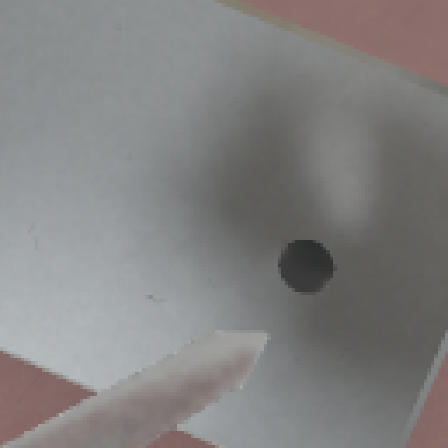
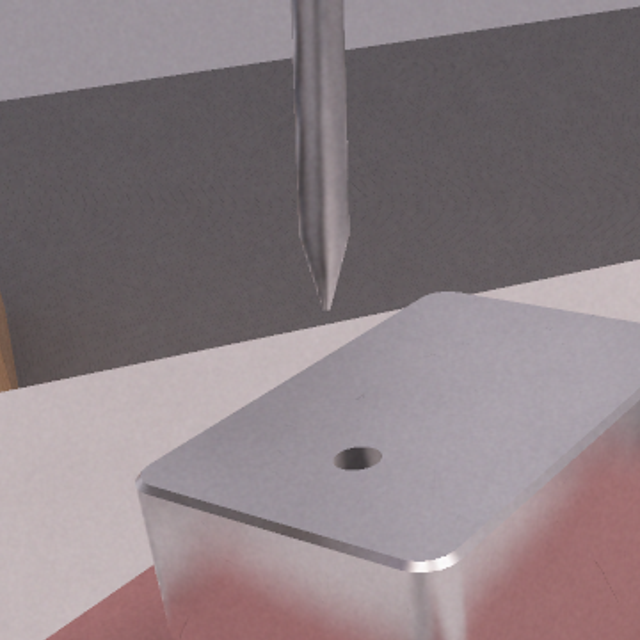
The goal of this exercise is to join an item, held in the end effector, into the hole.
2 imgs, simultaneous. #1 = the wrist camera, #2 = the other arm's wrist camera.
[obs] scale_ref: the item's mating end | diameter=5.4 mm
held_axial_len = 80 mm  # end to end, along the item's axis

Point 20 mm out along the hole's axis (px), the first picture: (258, 329)
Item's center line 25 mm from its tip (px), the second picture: (319, 67)
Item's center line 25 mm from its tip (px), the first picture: (118, 421)
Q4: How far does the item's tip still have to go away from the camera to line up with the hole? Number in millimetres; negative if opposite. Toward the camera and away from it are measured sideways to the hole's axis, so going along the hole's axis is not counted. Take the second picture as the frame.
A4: -0.2
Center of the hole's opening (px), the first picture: (306, 266)
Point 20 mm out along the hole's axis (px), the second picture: (334, 295)
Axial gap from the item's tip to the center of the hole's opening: 18.5 mm
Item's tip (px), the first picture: (264, 336)
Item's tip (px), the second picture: (326, 309)
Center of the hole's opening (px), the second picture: (357, 458)
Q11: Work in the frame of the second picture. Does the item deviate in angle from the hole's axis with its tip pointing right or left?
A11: Left
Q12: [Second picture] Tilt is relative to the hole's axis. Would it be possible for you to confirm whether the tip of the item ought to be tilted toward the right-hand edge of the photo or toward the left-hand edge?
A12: It ought to be tilted toward the right-hand edge.
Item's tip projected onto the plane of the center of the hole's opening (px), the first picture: (308, 277)
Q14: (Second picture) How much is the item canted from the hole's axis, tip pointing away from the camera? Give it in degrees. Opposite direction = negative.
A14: -12
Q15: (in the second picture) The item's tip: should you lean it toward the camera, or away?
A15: away
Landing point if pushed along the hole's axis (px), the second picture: (347, 458)
